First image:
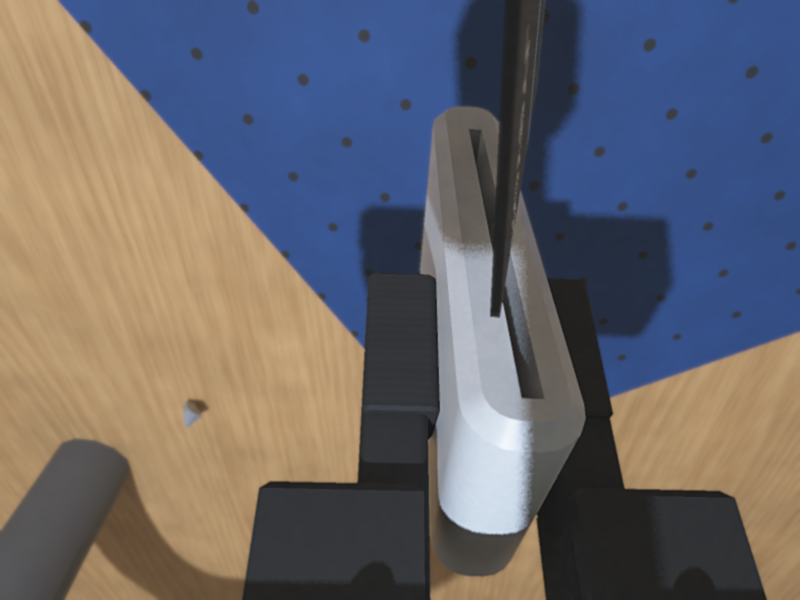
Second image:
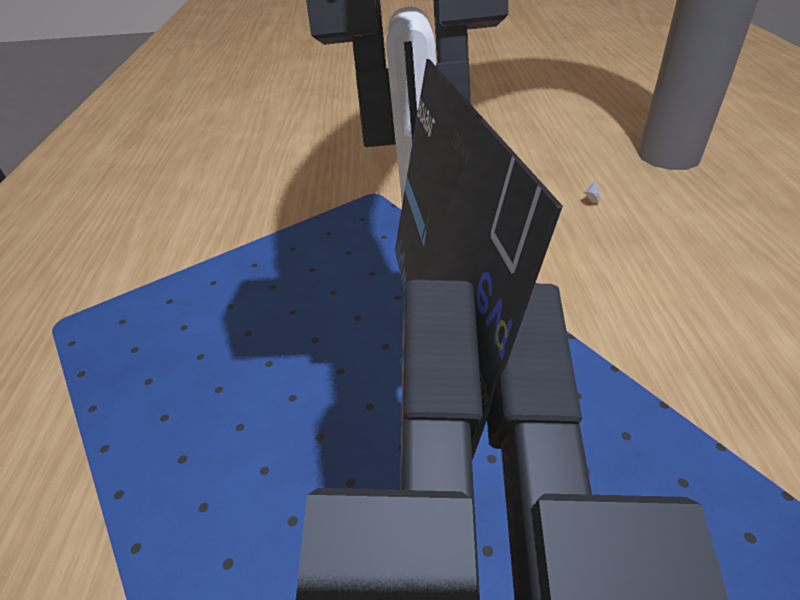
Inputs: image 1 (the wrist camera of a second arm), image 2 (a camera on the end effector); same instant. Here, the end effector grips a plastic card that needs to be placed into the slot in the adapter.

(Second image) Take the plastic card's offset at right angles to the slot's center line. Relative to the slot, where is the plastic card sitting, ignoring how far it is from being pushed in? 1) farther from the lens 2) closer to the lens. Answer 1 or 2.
1
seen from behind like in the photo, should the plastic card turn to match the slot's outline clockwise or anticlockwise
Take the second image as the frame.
anticlockwise
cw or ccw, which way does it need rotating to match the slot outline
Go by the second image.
ccw
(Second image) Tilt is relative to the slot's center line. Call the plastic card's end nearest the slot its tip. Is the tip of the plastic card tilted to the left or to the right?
The tip is tilted to the left.
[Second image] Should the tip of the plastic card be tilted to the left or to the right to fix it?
The tip should be tilted to the right.
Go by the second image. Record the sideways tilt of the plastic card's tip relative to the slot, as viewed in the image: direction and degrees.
Left, 7°
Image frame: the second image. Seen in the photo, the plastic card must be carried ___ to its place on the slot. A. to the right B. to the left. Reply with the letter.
A
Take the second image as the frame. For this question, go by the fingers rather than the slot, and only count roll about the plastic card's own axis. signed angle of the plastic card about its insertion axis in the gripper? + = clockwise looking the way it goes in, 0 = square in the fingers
+7°
